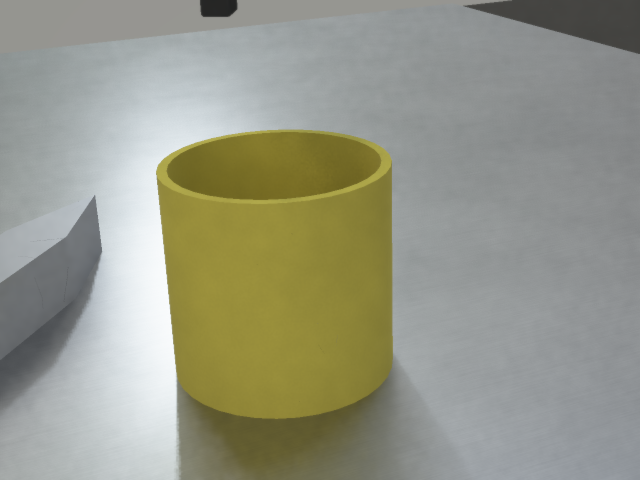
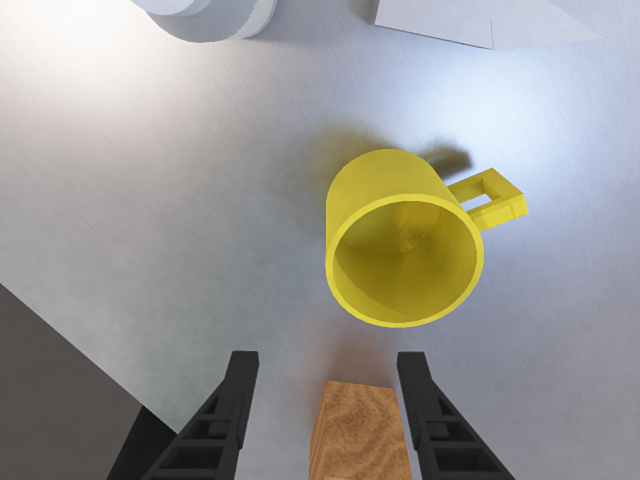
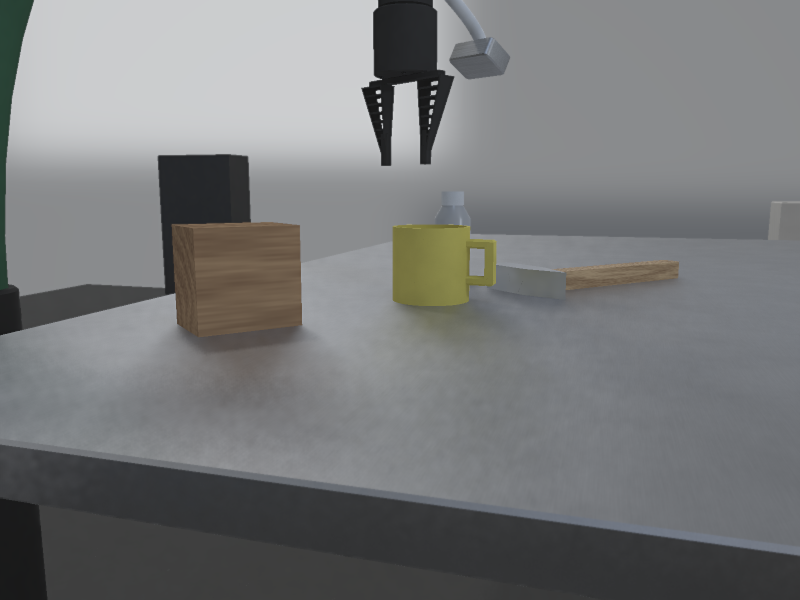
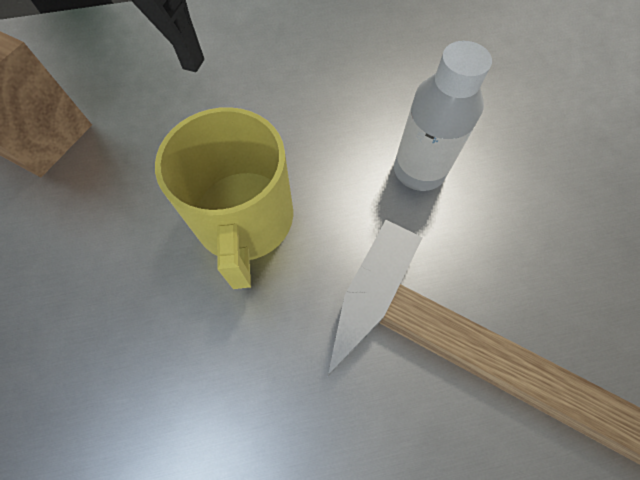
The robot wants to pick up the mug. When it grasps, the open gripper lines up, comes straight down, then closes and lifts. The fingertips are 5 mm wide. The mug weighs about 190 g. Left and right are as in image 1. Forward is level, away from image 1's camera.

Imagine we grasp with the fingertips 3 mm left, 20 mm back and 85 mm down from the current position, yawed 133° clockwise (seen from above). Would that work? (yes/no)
no
